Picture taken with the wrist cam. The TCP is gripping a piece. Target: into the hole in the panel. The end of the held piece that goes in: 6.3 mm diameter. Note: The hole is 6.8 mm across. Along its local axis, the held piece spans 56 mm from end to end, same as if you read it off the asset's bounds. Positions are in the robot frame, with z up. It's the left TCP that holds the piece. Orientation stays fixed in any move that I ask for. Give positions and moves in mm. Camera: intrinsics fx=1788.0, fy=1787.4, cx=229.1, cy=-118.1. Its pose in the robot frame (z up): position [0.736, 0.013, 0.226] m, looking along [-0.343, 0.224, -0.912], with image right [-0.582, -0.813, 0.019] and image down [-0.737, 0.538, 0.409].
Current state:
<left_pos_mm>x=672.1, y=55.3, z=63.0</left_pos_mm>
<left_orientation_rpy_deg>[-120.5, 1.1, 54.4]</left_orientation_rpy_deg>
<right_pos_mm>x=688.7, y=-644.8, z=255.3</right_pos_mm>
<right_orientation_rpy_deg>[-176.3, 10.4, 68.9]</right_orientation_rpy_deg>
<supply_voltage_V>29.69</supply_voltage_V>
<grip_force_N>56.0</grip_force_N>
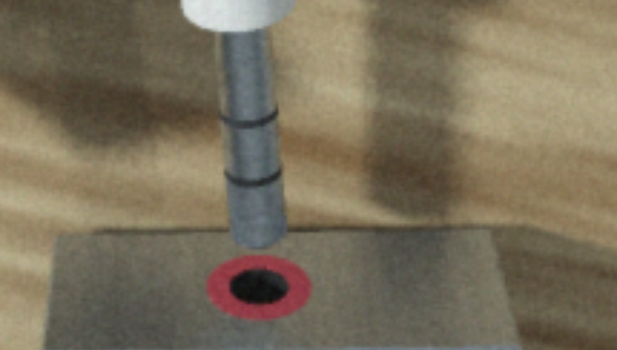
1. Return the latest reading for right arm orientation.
[-176.3, 10.4, 68.9]
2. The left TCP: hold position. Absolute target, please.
x=672.1, y=55.3, z=63.0
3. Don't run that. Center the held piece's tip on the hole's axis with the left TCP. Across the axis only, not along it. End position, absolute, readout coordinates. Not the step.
x=672.1, y=55.3, z=63.6
